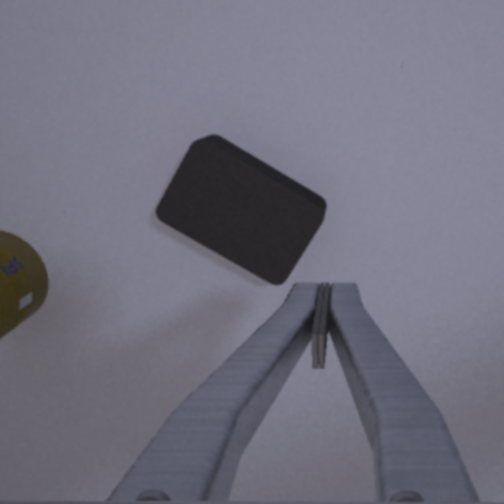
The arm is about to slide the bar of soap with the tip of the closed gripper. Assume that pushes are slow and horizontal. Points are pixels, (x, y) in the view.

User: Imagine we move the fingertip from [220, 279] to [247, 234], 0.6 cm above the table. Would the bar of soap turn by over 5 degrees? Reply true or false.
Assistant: true
